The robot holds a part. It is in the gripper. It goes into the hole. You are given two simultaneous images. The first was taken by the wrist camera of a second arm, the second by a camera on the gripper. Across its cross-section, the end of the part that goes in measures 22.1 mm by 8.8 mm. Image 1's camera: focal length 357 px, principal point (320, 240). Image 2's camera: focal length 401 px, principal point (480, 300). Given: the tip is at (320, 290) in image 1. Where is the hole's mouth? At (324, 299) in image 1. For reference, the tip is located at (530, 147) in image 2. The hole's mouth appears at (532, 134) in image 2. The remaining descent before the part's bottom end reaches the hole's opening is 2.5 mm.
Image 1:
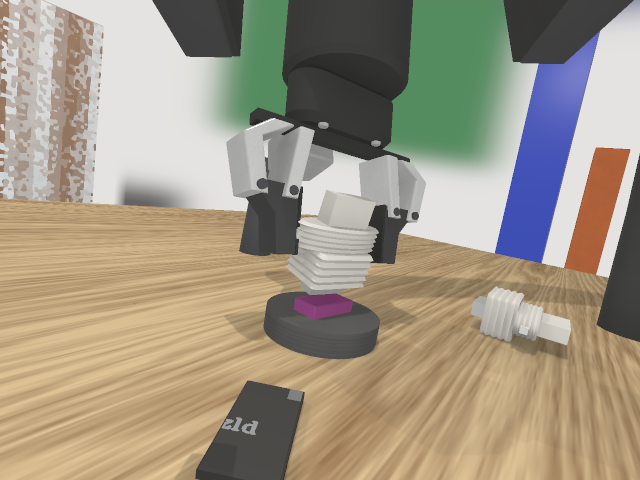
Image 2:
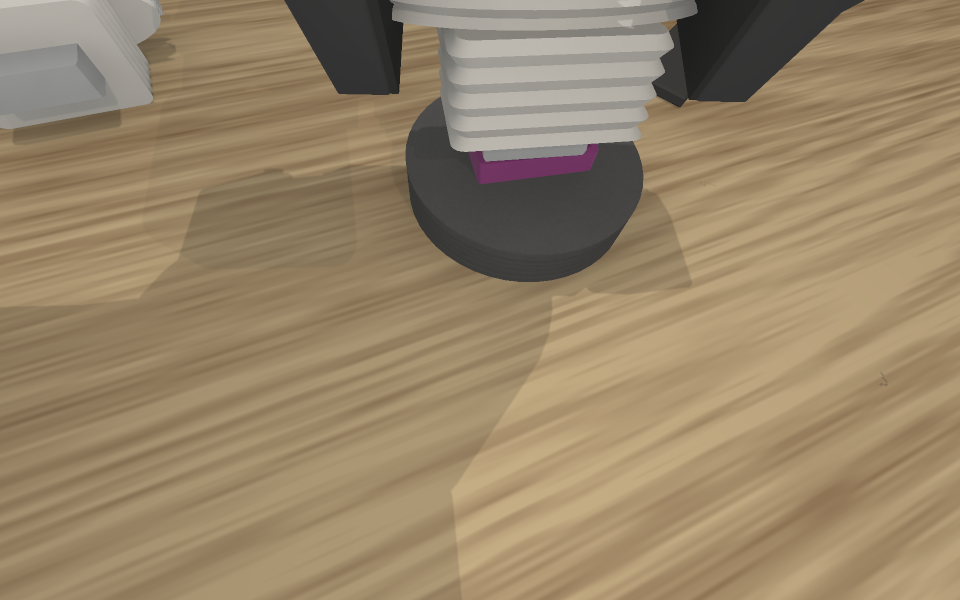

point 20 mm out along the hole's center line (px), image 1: (331, 261)
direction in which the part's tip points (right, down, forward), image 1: [-0.29, 0.92, 0.26]
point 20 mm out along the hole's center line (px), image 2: (552, 46)
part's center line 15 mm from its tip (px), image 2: (539, 74)
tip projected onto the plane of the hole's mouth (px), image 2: (528, 155)
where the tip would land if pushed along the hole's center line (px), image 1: (319, 294)
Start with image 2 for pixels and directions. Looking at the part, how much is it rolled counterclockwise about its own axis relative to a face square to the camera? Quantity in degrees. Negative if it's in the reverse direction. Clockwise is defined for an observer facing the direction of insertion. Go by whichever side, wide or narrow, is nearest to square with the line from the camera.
+17
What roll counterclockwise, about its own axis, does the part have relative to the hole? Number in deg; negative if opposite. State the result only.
-5
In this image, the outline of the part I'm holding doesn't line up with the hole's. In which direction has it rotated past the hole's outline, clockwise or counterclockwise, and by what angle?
Clockwise, 5°.
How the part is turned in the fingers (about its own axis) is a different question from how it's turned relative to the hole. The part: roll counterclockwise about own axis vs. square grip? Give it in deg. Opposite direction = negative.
+8
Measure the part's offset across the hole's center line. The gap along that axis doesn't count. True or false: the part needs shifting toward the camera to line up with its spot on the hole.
False
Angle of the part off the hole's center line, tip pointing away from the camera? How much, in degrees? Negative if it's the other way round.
-10
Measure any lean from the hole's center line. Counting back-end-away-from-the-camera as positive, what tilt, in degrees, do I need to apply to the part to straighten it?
-10 degrees
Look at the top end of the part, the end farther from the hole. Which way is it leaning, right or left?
Left
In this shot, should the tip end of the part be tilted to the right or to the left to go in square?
It should be tilted to the left.
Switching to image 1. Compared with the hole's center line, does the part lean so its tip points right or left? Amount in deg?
9 degrees left
